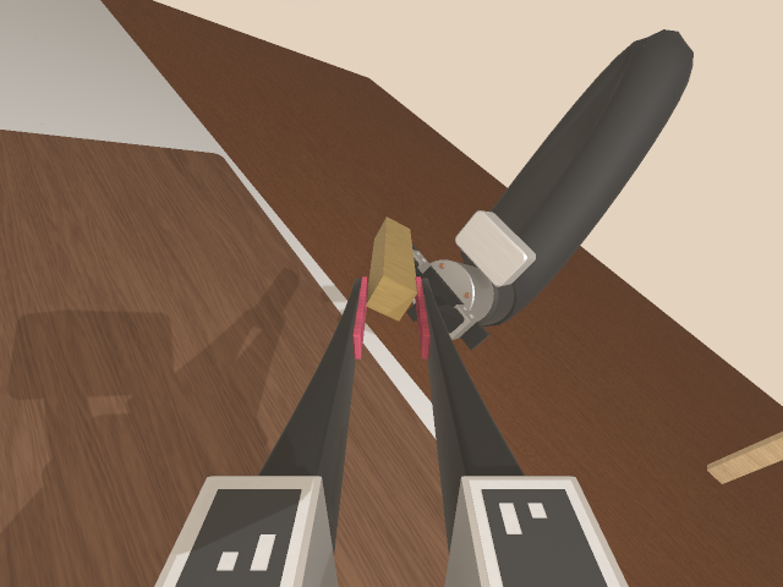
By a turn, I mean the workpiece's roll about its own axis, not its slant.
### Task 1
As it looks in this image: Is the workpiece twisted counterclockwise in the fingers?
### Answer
No
